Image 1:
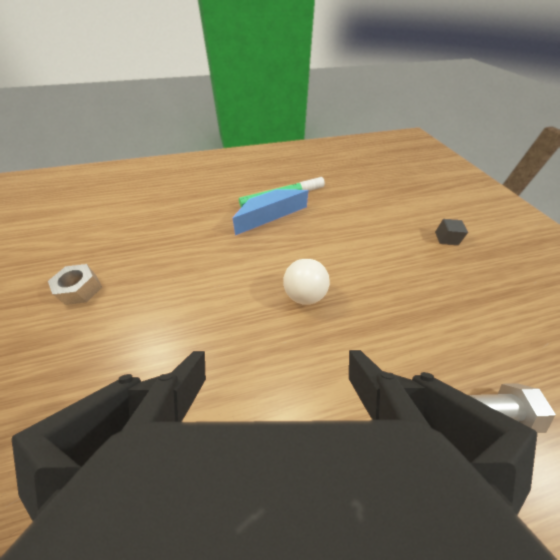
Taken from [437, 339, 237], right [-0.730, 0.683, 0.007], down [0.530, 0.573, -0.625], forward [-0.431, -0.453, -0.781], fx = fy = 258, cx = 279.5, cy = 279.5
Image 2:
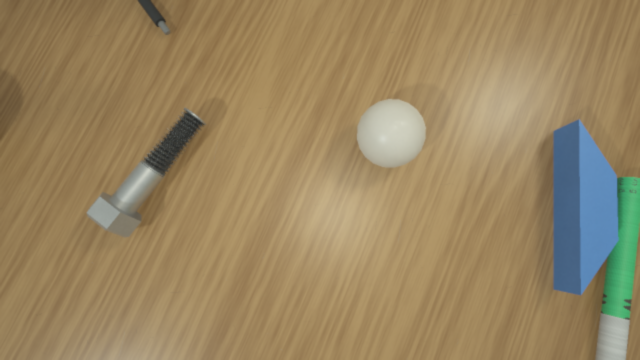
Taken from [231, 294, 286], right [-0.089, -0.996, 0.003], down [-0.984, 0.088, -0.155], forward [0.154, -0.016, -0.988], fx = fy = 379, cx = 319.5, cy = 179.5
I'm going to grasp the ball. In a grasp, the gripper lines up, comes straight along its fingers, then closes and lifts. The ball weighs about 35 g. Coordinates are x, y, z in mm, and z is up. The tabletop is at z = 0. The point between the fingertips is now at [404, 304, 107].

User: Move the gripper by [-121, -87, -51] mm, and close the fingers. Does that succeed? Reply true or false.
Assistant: false
